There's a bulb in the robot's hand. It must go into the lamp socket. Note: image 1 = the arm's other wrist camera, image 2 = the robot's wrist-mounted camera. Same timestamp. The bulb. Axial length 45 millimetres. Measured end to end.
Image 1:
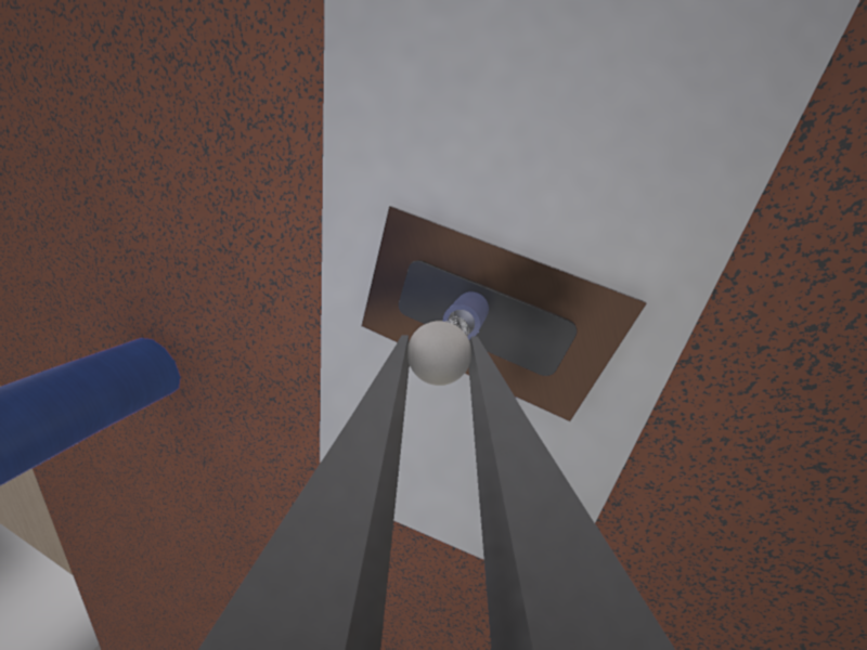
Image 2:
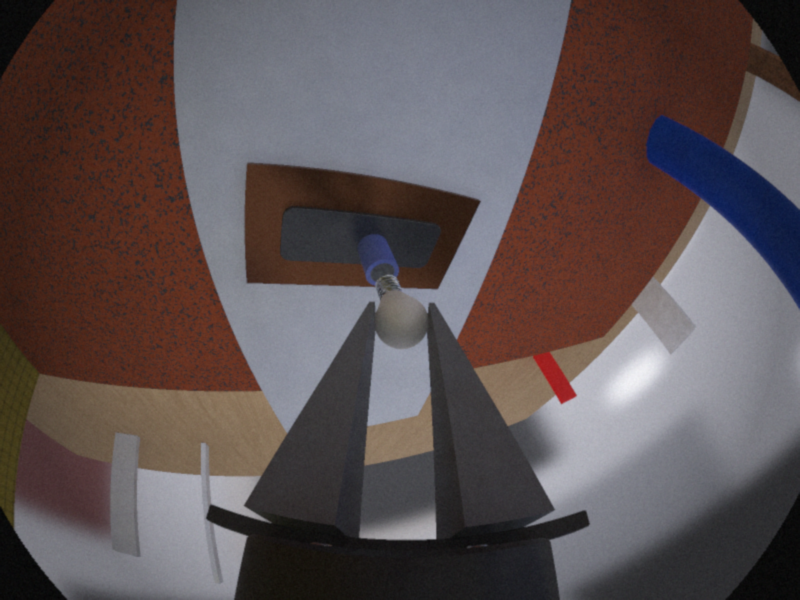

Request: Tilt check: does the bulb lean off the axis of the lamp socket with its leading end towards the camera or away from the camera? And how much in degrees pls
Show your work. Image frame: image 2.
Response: If it were straight, the bulb would be seen about 45° from end-on
It's seen about 44° from end-on
Its rear end leans 45 - 44 = 1° towards the camera, so its leading end points away from the camera
=> 1° away
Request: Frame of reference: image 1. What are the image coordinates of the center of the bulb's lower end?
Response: (456, 328)
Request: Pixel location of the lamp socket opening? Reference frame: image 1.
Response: (461, 322)
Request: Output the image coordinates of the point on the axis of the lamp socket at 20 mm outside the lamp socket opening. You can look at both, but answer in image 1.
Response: (451, 336)
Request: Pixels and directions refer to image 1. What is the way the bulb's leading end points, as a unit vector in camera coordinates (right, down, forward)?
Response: [0.31, -0.34, 0.89]
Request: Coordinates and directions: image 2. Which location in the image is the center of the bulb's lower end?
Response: (386, 283)
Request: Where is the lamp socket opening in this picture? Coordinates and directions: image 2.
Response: (382, 273)
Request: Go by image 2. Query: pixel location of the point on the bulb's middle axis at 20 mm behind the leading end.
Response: (395, 307)
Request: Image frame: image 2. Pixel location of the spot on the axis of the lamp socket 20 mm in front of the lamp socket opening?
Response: (391, 295)
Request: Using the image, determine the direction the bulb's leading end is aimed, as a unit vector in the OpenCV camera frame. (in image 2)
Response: [-0.28, -0.67, 0.68]
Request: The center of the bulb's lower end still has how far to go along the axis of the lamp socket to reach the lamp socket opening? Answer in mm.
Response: 9.2 mm
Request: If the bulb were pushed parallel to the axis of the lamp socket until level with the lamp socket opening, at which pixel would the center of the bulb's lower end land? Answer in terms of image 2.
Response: (382, 273)
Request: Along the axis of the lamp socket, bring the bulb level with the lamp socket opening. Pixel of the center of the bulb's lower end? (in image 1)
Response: (461, 322)
